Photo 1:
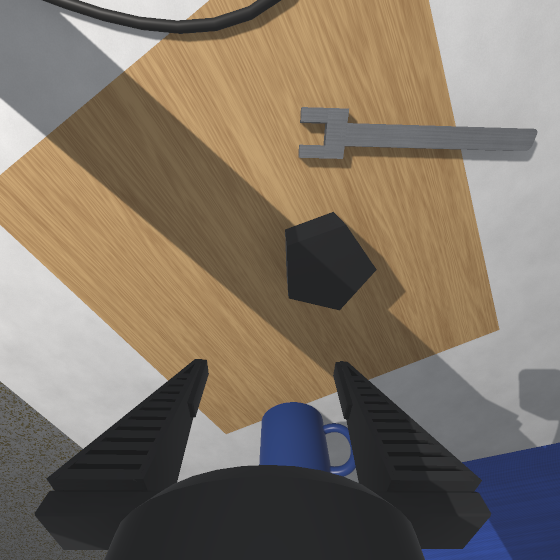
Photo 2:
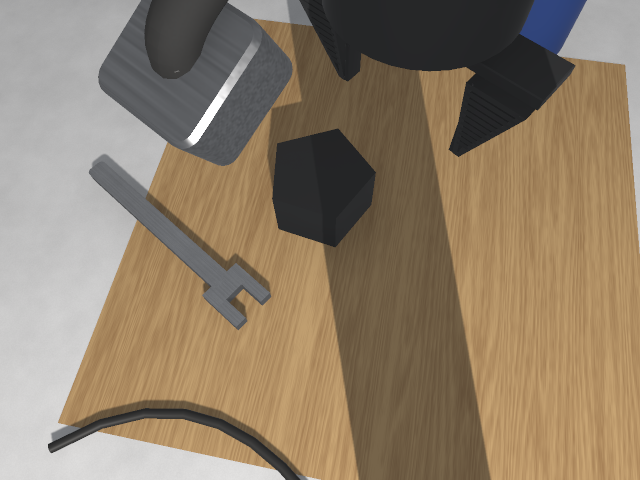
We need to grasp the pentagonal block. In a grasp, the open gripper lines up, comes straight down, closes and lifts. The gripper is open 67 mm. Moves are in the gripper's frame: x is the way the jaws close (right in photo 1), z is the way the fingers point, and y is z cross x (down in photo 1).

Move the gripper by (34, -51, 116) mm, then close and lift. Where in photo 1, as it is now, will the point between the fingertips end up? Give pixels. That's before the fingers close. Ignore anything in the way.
(315, 221)

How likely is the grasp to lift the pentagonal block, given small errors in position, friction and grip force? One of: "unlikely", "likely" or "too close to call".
too close to call

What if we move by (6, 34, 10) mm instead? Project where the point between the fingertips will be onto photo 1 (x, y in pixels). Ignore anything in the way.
(280, 395)

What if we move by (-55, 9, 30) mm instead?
(187, 341)

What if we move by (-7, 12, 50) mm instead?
(263, 327)

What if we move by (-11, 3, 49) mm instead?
(257, 317)
